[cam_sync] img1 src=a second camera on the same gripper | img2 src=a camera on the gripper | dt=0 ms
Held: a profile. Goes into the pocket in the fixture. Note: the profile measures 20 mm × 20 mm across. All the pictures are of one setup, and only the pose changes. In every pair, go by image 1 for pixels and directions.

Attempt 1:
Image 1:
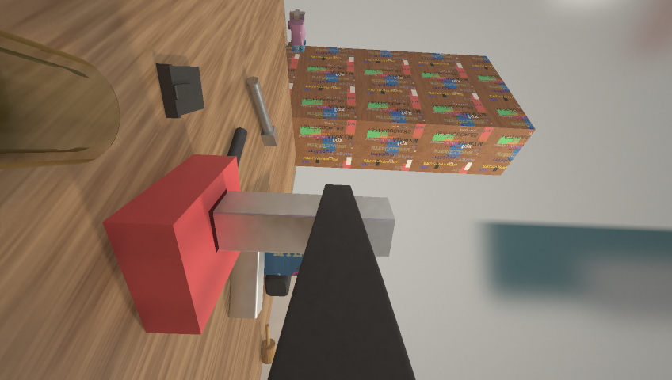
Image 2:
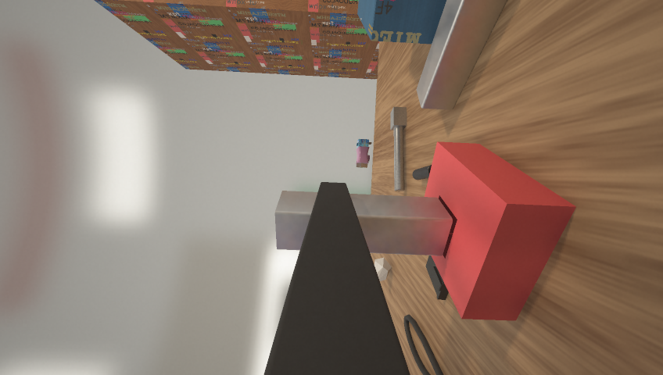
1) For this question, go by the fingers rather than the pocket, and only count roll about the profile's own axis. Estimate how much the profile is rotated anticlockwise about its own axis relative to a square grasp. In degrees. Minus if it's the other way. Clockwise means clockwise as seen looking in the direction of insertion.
0

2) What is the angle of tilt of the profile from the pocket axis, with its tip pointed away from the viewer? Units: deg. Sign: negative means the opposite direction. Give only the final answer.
0

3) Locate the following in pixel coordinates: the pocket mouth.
[221, 219]

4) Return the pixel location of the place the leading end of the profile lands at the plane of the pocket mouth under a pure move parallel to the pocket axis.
[221, 219]

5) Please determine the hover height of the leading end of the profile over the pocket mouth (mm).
1.4 mm

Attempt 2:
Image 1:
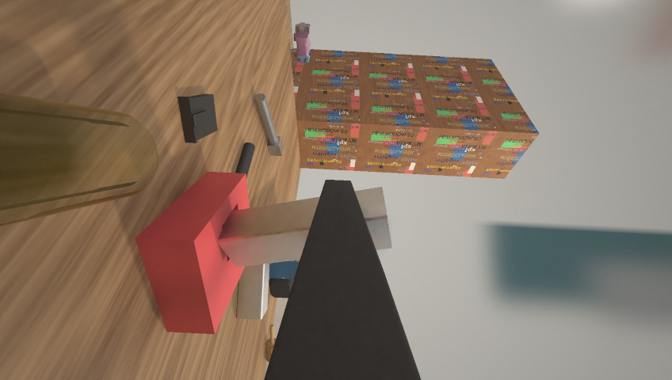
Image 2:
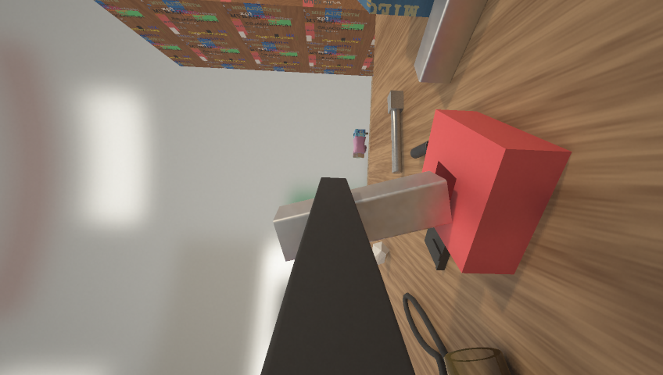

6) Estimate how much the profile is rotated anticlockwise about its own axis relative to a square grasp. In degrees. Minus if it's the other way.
12

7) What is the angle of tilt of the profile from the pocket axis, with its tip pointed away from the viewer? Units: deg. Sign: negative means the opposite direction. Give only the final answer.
12

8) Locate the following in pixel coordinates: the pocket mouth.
[232, 231]

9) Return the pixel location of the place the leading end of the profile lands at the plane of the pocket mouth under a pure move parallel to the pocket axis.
[228, 238]

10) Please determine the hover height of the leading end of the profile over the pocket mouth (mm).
3.0 mm

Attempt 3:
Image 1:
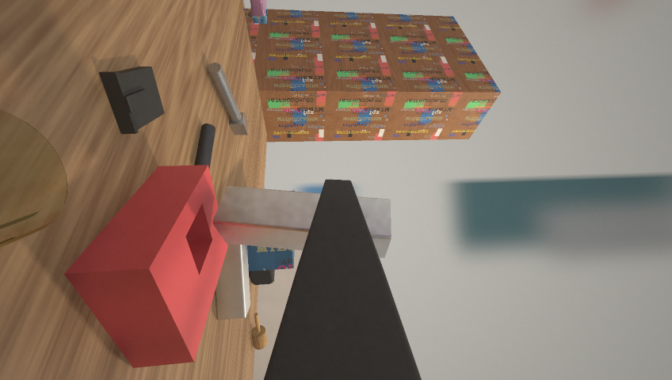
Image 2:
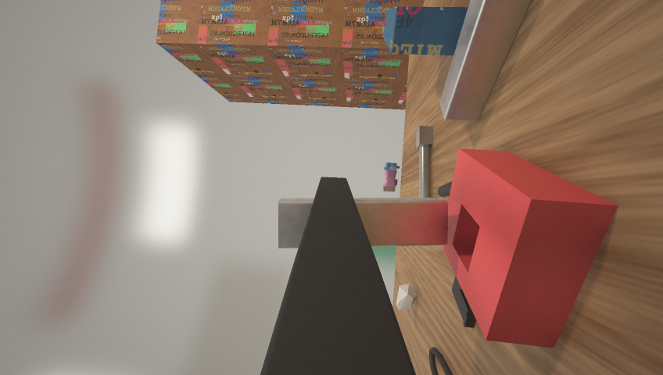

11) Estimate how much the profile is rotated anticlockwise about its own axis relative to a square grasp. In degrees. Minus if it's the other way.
26

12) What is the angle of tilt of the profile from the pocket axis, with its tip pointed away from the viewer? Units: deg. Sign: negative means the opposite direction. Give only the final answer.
9

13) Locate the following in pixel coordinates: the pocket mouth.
[200, 238]

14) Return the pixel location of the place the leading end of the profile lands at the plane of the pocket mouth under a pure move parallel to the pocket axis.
[209, 215]

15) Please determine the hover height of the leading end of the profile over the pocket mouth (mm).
7.8 mm

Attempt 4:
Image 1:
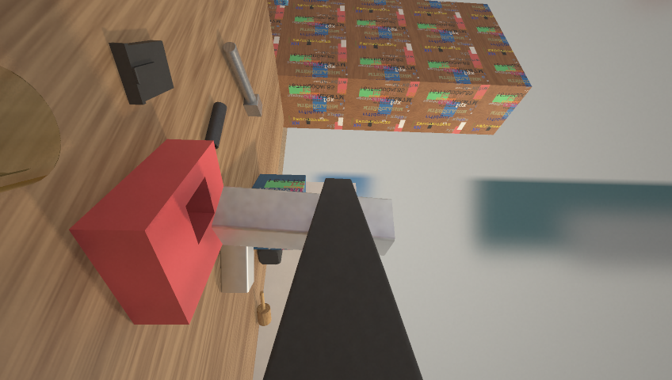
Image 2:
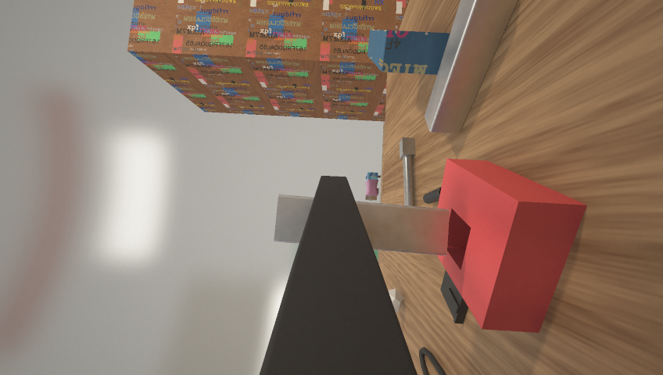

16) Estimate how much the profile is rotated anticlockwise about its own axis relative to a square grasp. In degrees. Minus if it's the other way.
30

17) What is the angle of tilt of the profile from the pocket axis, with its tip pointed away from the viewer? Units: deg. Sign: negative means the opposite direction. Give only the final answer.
0

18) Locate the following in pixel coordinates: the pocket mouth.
[201, 210]

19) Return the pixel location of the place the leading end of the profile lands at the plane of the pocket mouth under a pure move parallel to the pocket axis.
[203, 215]

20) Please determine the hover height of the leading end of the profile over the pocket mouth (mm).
8.8 mm

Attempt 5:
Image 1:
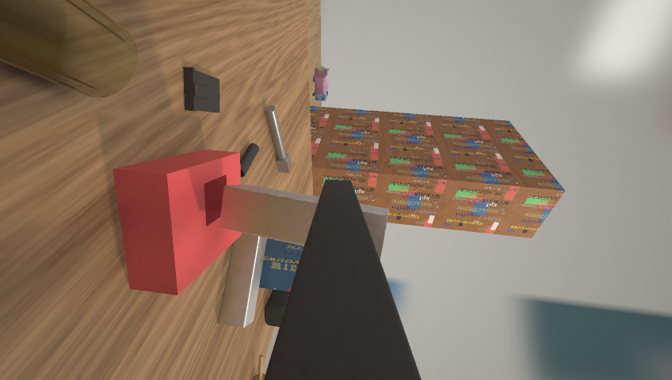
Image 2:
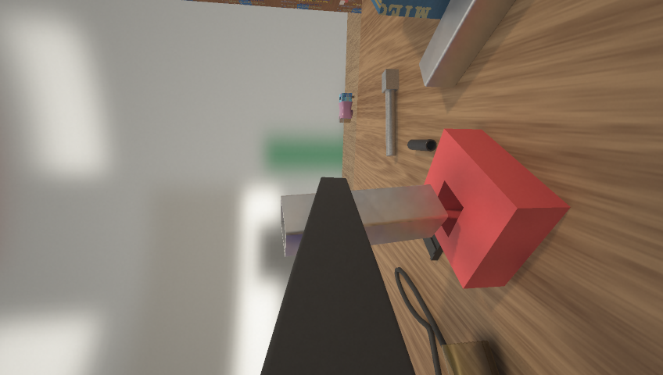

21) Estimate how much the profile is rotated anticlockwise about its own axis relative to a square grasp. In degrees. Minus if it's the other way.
-23

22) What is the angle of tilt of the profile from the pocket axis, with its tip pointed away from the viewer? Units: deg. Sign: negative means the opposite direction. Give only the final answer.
7

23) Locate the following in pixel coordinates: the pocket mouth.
[216, 199]

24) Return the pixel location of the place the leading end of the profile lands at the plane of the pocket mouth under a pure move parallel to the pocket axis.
[214, 202]

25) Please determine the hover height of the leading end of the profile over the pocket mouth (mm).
10.3 mm

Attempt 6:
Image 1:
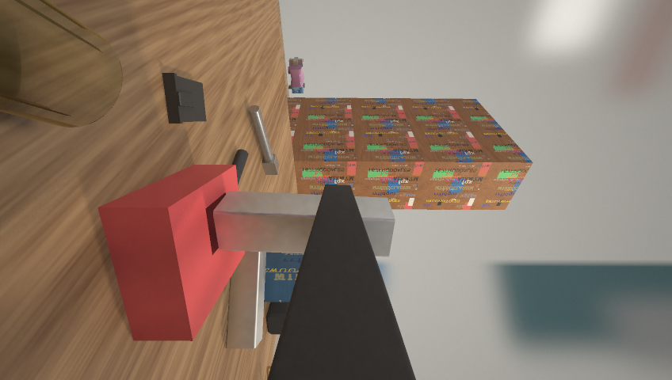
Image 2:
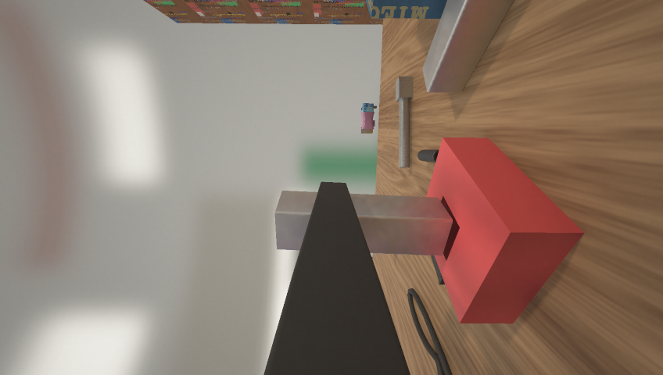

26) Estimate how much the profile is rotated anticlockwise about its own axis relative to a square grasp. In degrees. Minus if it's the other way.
-1

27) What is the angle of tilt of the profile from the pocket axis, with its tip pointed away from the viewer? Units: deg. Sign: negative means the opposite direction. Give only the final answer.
-1

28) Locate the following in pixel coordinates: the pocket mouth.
[219, 222]

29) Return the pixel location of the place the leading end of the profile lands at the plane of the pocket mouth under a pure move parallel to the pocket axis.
[220, 219]

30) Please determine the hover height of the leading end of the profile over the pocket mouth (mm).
1.8 mm
